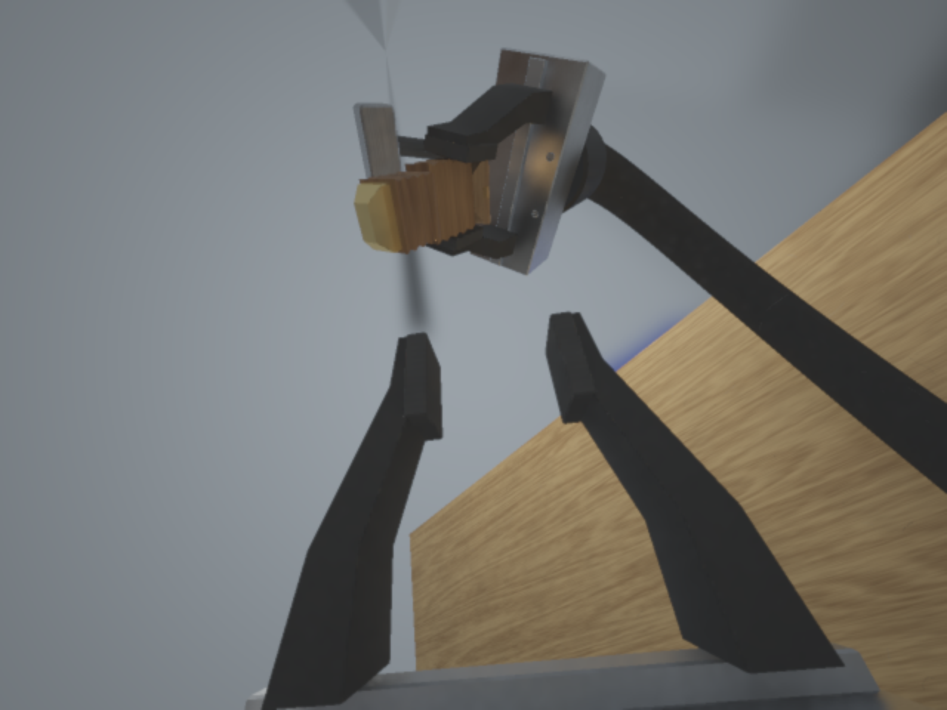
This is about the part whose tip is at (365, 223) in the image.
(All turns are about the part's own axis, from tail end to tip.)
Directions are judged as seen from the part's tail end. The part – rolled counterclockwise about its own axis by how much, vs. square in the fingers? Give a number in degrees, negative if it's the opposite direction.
-13.0
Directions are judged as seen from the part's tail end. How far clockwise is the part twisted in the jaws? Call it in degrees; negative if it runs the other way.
13.0
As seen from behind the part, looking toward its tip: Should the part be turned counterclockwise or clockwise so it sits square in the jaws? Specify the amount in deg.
13.0° counterclockwise
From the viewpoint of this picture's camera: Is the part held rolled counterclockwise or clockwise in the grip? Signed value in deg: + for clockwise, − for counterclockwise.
-13.0
